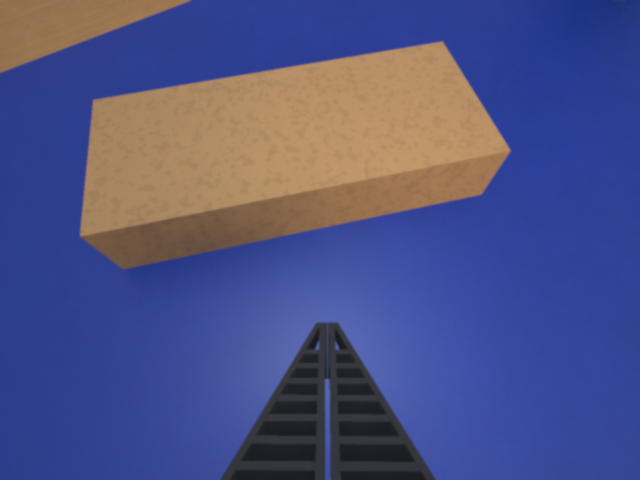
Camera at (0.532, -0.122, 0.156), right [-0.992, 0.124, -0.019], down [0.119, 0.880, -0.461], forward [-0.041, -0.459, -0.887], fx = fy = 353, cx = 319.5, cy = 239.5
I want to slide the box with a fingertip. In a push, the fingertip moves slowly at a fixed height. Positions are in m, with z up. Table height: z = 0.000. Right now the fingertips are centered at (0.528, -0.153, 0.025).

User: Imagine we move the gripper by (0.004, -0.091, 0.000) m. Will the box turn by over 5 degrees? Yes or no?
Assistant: No

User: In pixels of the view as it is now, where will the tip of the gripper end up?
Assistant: (293, 143)

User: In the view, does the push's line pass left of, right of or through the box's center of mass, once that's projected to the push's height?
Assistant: Through it
